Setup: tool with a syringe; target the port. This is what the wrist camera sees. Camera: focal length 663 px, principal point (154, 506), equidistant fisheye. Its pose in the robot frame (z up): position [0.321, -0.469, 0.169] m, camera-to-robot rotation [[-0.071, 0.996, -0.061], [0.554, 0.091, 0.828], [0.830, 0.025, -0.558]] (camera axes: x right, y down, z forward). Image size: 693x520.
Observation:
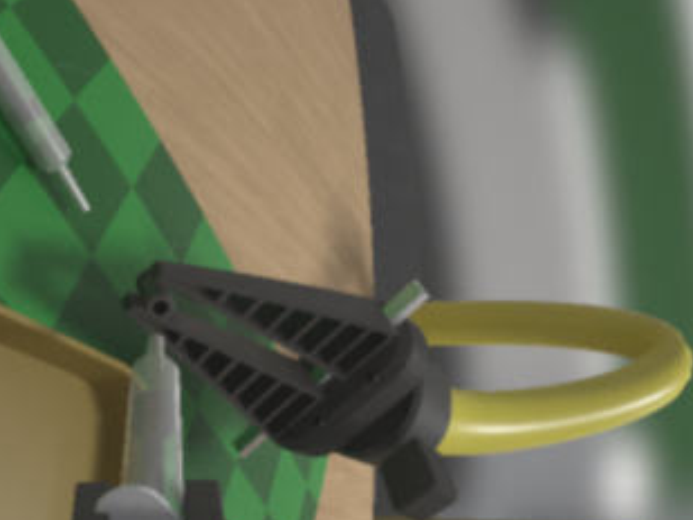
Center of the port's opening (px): (160, 308)
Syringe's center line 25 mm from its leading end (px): (154, 376)
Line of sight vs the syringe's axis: 25°
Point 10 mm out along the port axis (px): (164, 320)
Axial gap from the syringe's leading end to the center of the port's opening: 11.3 mm
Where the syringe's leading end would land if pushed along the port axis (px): (151, 325)
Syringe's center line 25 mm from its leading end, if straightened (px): (166, 377)
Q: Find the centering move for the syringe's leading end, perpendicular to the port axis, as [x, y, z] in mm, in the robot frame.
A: [-4.8, -1.9, 4.3]
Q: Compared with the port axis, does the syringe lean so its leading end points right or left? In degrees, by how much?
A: 7° right
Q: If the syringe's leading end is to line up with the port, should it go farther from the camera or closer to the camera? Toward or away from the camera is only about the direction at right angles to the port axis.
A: Closer
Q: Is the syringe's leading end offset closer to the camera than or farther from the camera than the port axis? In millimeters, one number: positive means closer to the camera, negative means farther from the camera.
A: -5.1
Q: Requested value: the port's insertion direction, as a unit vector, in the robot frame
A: [-0.68, 0.51, -0.54]
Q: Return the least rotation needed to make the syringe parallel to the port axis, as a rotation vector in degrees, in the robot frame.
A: [-5, -4, 3]
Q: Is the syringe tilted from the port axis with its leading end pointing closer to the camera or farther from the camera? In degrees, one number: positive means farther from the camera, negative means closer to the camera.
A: 2
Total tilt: 7°
